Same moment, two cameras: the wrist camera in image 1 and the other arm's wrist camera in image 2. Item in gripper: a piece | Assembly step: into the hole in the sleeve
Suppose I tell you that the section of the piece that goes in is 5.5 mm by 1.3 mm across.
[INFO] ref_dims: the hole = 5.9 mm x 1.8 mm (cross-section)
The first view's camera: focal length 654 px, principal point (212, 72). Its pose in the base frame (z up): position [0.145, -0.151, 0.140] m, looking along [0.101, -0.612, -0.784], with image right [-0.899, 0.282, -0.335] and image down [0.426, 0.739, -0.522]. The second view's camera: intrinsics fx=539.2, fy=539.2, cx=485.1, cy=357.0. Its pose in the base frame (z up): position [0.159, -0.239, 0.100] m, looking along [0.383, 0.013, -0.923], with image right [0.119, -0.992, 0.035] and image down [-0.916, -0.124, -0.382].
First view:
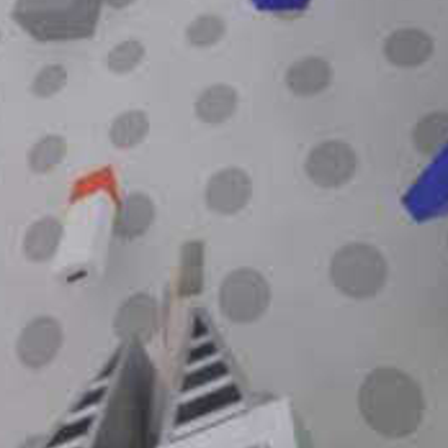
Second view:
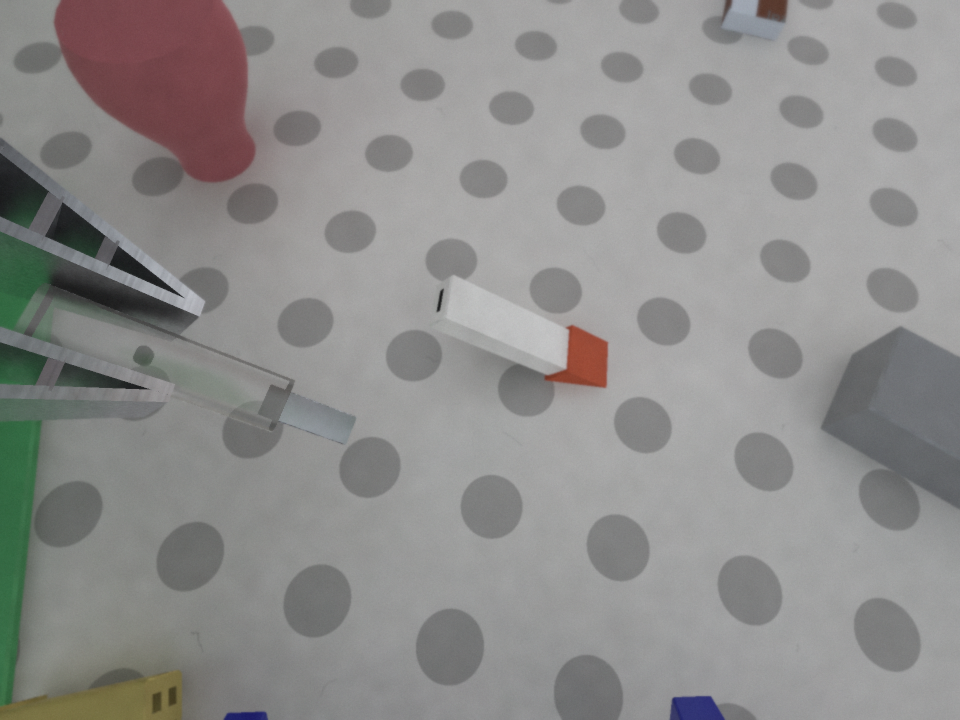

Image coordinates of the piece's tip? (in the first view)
(192, 242)

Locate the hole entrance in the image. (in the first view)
(76, 276)

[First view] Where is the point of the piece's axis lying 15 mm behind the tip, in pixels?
(189, 290)

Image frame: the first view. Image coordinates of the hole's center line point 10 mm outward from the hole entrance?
(70, 301)

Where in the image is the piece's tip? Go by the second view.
(350, 430)

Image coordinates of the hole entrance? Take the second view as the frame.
(440, 300)

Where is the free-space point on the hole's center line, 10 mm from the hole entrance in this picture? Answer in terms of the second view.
(401, 283)

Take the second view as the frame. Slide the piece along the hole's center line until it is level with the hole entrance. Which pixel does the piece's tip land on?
(424, 450)

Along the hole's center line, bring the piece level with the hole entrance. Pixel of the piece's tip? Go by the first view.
(191, 207)

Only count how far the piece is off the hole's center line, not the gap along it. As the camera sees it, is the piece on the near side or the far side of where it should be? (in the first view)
the near side

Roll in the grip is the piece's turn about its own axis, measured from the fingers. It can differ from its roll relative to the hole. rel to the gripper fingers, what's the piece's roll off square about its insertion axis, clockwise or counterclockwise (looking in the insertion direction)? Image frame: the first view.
clockwise

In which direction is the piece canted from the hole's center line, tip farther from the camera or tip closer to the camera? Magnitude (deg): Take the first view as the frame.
8° closer

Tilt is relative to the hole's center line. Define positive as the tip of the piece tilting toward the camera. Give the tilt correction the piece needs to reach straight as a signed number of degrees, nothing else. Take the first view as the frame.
-8

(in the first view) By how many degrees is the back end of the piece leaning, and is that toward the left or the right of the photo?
2°, toward the left.

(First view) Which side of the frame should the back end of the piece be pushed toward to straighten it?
Right

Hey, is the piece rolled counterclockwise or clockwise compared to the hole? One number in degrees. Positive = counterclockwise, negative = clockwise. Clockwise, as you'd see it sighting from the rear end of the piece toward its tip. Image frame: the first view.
-13

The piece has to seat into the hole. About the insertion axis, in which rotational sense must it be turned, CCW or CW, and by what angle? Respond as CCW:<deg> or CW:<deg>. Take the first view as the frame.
CCW:13

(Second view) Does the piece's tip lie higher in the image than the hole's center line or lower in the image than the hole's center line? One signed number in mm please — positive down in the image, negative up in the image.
31.1

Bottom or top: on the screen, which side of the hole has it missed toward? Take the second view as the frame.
bottom
